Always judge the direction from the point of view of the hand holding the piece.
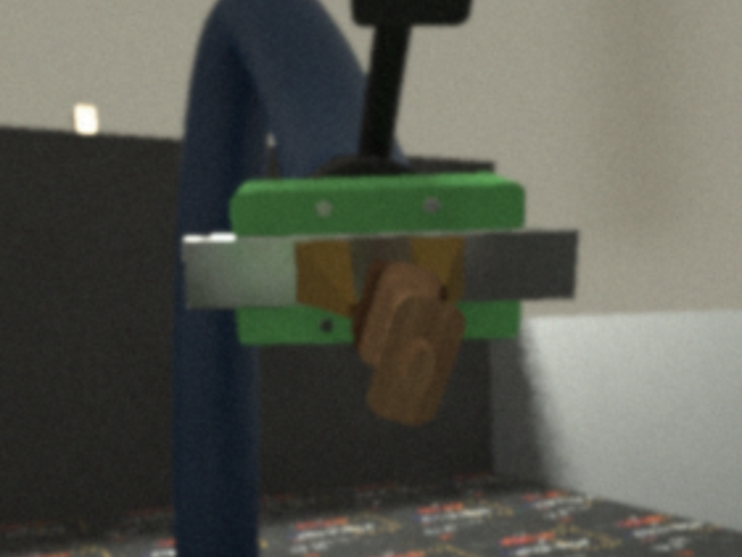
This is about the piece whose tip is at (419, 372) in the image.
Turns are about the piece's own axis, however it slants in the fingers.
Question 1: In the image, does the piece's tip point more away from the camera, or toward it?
toward

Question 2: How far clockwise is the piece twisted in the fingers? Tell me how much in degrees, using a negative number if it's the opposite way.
-17.1
